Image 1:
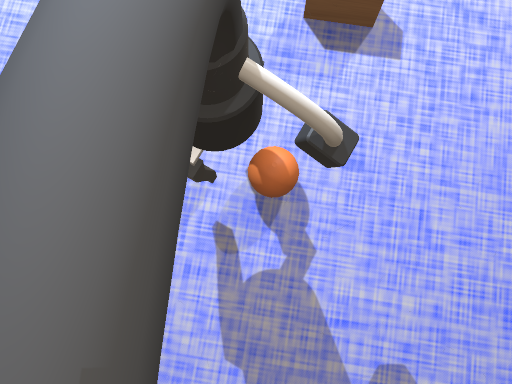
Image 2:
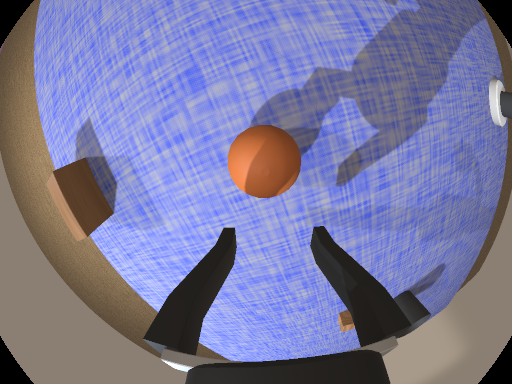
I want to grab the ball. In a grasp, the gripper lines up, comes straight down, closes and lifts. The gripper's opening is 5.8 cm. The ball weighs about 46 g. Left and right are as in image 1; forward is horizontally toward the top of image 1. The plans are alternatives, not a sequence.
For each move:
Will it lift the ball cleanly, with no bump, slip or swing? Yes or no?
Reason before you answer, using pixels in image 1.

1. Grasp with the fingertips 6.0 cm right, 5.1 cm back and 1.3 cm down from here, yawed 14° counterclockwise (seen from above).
Open fingertips: (275, 227) and (290, 173)
Their height above the table: 3.2 cm
Way in: a finger hits the ball at (282, 165).
Answer: No

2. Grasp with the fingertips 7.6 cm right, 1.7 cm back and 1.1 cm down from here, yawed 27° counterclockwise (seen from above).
Open fingertips: (298, 195) and (299, 140)
Their height above the table: 3.4 cm
Way in: clear.
The fingers overlap it by 1.4 cm from their tips.
They meet a corner or a slope.
That's too steep for friction to hold.
Answer: No
